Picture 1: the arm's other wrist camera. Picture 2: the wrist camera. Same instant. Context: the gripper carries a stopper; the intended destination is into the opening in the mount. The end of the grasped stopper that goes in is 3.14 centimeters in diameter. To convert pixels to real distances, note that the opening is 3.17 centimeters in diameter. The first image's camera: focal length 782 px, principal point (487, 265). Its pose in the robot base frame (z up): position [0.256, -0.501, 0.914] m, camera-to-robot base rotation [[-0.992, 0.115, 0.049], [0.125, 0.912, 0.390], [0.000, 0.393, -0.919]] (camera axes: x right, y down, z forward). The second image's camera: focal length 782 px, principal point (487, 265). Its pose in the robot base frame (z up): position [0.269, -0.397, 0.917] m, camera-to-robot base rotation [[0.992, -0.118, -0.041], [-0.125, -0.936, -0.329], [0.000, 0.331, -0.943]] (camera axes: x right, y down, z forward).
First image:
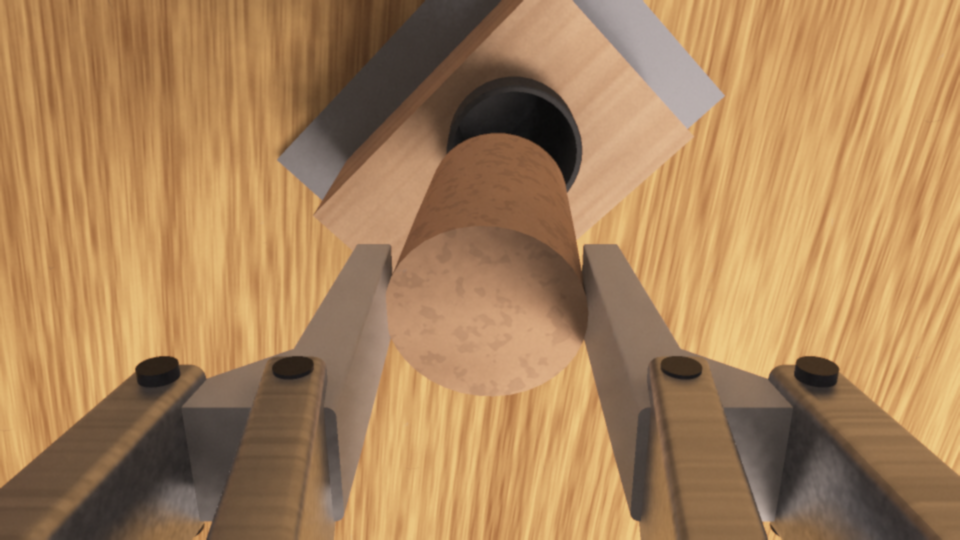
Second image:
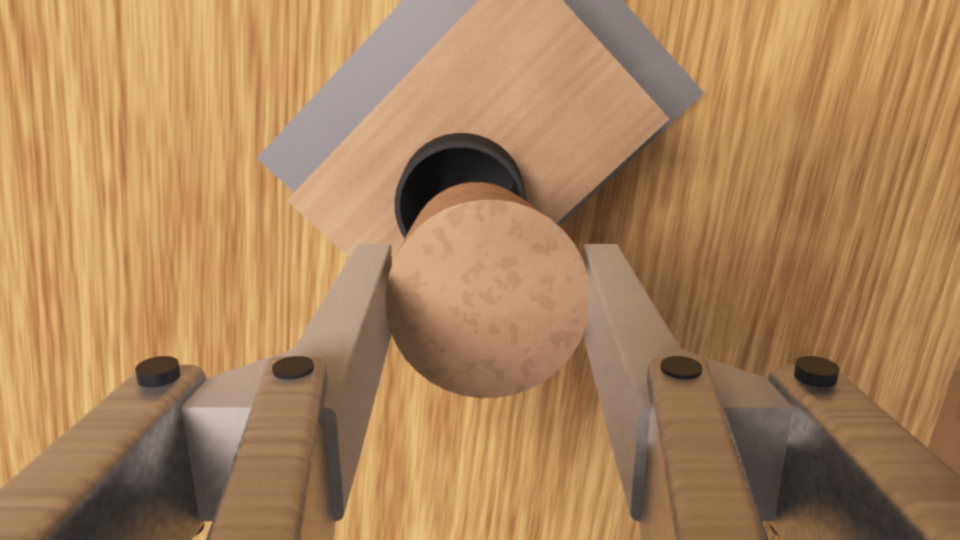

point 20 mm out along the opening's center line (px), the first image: (517, 177)
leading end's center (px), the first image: (498, 197)
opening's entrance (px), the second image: (460, 207)
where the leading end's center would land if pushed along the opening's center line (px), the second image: (478, 206)
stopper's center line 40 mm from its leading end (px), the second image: (486, 293)

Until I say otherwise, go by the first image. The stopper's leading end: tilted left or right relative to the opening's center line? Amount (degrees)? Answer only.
right, 3.9 degrees

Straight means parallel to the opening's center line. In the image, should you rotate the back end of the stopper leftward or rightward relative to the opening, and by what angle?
Rightward, 3.9°
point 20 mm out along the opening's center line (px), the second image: (457, 229)
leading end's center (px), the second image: (476, 248)

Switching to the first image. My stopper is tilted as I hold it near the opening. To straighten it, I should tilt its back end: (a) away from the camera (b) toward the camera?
b
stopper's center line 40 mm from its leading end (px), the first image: (487, 299)
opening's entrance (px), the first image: (514, 154)

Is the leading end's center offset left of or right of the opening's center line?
left

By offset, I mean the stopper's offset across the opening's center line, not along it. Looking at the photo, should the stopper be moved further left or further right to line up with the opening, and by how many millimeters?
Further right, 4.6 mm
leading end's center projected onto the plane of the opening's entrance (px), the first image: (496, 154)
